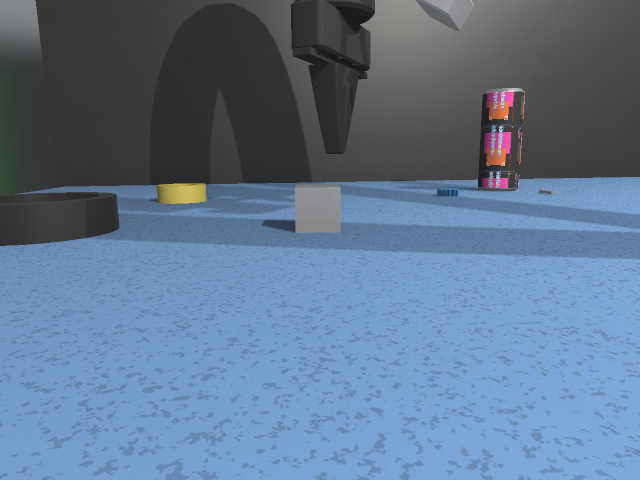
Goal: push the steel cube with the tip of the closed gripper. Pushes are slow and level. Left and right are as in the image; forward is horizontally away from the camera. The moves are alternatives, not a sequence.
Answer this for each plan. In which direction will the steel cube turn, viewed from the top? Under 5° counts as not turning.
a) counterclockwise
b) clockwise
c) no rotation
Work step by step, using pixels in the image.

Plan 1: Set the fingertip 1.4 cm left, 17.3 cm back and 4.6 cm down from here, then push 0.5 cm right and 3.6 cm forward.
Center of mass: (317, 207)
Path: (322, 231) to (329, 222)
Looking along the push, its line passes 0.9 cm right of the center of mass.
Pushing on the right turns it counterclockwise.
Answer: a

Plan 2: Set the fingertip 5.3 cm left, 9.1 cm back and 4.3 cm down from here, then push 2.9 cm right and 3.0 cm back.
Center of mass: (317, 207)
Path: (271, 210) to (307, 215)
The line of the push goes through the center of mass.
That leaves almost no lever to turn it.
Answer: c
